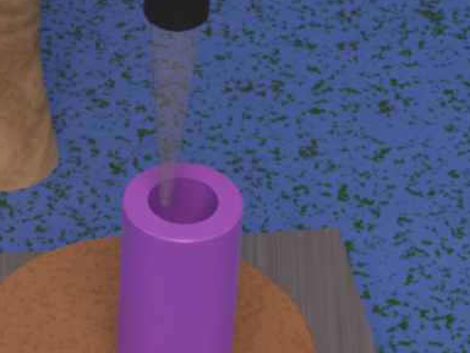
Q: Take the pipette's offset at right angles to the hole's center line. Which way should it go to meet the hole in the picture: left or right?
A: Right
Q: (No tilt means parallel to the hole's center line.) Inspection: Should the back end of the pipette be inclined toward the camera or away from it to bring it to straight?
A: The back end should be inclined 2° toward the camera.
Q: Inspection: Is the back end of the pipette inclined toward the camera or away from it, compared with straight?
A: The back end is inclined 2° away from the camera.
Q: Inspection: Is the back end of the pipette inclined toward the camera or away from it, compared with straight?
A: The back end is inclined 2° away from the camera.
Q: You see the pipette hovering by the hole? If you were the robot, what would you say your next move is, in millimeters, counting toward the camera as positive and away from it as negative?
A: -4 mm
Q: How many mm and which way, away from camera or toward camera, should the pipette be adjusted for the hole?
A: 4 mm away from the camera.
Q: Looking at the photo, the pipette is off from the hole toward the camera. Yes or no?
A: Yes
